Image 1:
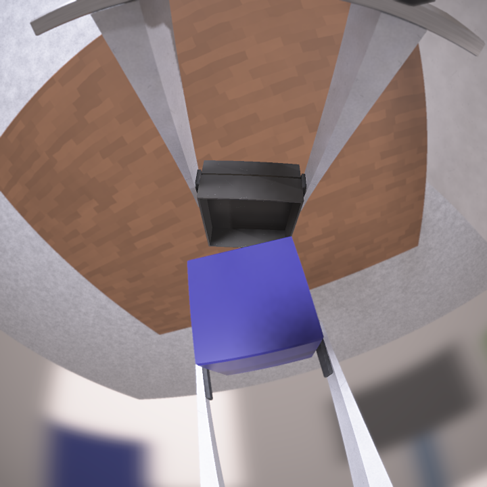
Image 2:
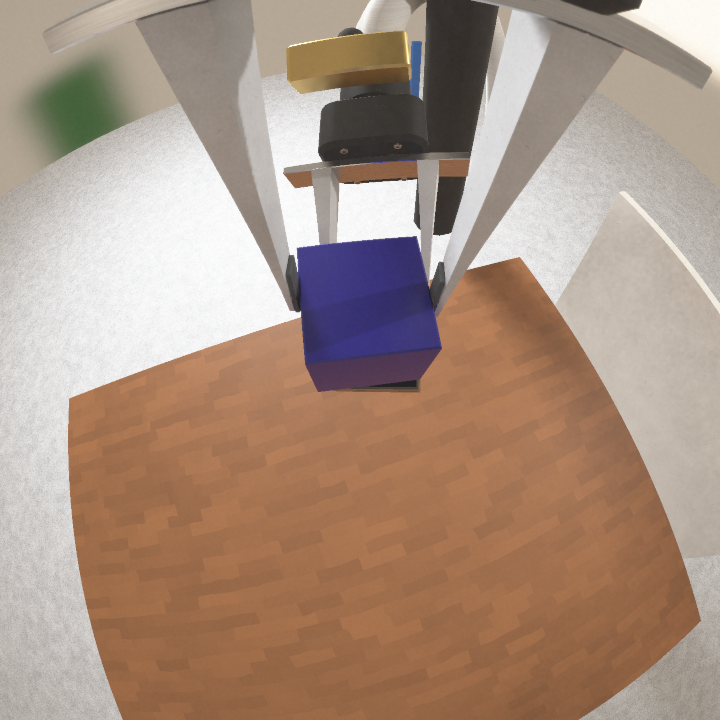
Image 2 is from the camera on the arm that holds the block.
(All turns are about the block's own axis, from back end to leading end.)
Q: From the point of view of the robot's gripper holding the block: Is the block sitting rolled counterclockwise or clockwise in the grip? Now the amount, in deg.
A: 9.7 degrees counterclockwise
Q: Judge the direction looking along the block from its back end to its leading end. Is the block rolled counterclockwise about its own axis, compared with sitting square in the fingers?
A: yes
